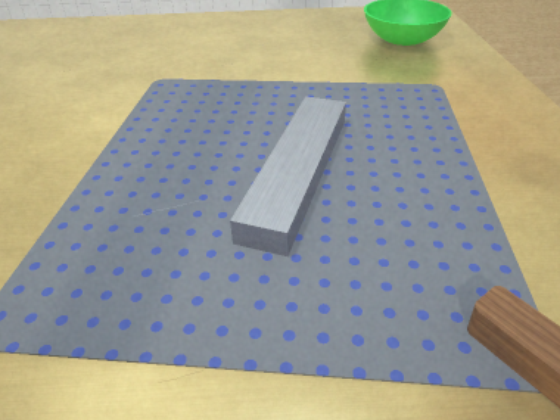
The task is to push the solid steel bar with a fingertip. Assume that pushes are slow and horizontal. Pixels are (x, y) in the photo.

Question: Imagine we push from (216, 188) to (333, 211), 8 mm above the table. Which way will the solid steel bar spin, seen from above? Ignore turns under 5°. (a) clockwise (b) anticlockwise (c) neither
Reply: b
